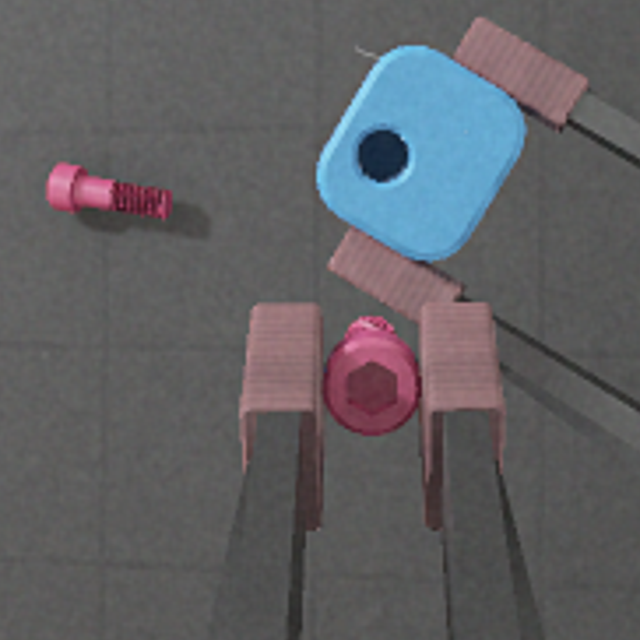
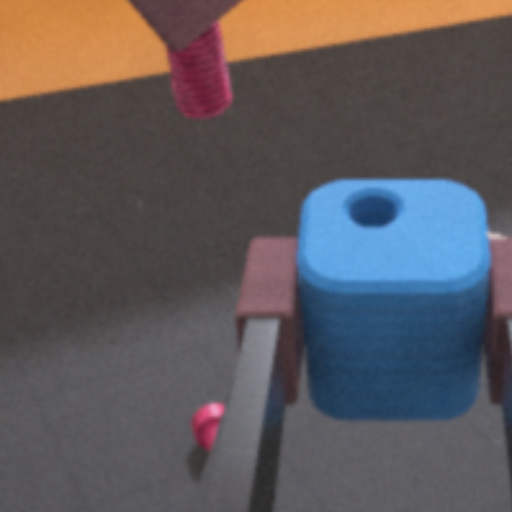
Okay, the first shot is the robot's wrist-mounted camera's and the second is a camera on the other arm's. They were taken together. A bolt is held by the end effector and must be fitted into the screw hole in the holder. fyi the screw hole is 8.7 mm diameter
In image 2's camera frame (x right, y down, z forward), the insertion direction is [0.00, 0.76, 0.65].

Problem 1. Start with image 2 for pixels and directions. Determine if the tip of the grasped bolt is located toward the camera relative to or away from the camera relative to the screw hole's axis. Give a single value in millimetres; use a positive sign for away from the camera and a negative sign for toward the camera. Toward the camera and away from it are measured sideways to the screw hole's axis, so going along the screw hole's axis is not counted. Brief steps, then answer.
Tip at [204, 103], screw hole at [373, 207]
Gap along the axis ≈ 29.4 mm
Pushed straight in, it lands at [226, 254]
Its miss has a component of 35.7 px toward the camera
Scale that way ≈ 4.0 px/mm
Offset = 35.7 / 4.0 = 8.9 mm
Answer: -8.9
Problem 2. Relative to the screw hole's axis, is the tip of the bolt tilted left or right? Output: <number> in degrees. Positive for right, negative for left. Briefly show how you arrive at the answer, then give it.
Tip at [204, 103]
10 mm back along its center line: [193, 43]
If it were straight, that would be at [195, 42]
The difference has a component of 2.0 px left
At about 7.44 px/mm, that's 2.0 / 7.44 = 0.3 mm
Its back end leans asin(0.3 / 10) = 2° that way, so its tip points right
Answer: 2
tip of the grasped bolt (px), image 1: [371, 342]
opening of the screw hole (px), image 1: [383, 156]
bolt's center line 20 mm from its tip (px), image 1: [371, 369]
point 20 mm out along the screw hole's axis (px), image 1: [384, 159]
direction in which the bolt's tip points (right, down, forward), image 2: [0.03, 0.75, 0.66]
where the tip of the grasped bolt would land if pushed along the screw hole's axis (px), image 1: [370, 315]
